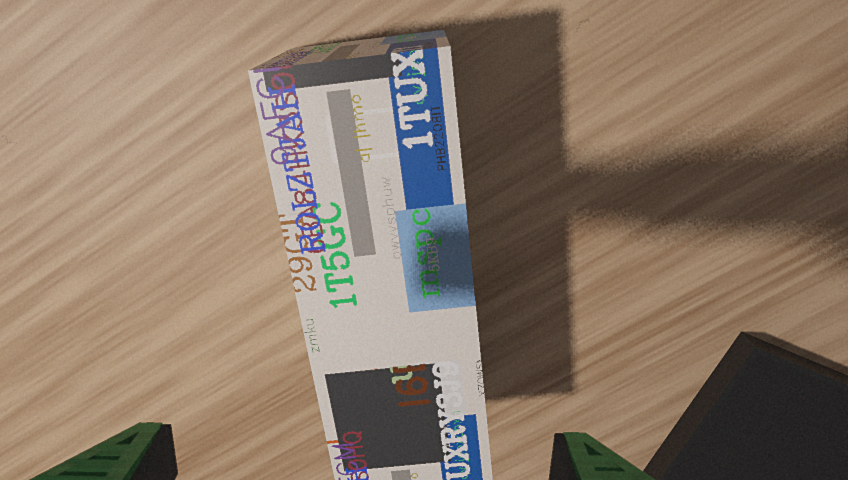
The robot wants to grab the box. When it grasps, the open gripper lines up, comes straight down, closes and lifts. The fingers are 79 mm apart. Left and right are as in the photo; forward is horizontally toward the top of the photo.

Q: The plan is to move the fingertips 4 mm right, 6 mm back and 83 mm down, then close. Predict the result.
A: The fingers miss it, and close on air.

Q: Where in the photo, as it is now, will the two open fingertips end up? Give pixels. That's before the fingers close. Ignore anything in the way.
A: (277, 295) and (515, 301)

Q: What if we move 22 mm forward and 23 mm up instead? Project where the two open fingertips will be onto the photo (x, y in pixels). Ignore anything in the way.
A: (107, 435) and (585, 446)
